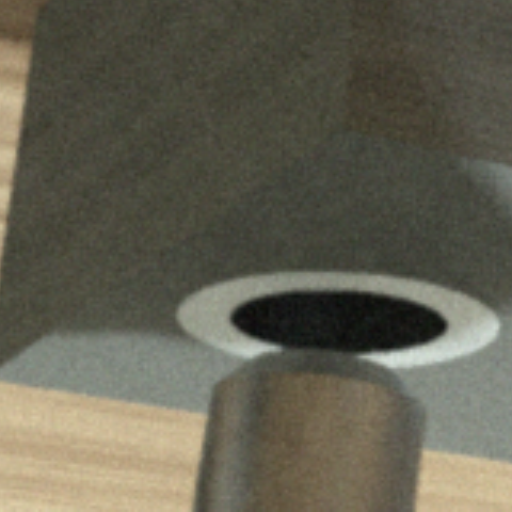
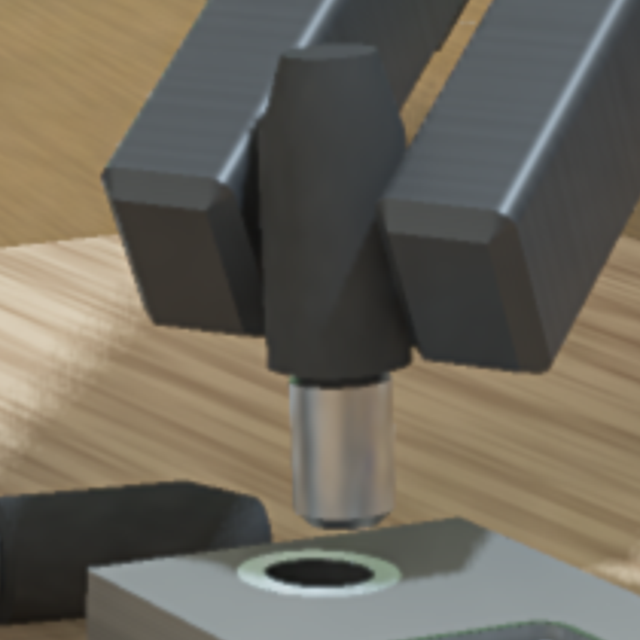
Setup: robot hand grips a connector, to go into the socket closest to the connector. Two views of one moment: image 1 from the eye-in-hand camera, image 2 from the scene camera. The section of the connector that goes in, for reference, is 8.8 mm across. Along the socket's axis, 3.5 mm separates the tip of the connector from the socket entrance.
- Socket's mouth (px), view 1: (339, 322)
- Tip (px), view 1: (323, 371)
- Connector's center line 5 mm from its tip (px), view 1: (306, 495)
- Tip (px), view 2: (345, 521)
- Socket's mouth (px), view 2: (319, 573)
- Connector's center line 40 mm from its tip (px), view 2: (329, 61)
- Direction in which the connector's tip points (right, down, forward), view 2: [0.07, 0.96, 0.25]
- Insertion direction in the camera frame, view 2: [0.01, 0.96, 0.29]
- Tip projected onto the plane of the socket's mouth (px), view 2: (344, 560)
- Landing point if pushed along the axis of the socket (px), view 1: (329, 288)

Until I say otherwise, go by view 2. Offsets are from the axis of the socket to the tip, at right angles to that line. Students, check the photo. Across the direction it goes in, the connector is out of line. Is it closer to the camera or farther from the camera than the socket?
Farther

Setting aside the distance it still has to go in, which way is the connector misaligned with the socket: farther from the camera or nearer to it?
Farther

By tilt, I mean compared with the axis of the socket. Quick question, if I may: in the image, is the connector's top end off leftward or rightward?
It is off 3° leftward.

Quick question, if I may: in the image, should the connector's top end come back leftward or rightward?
It should come back 3° rightward.
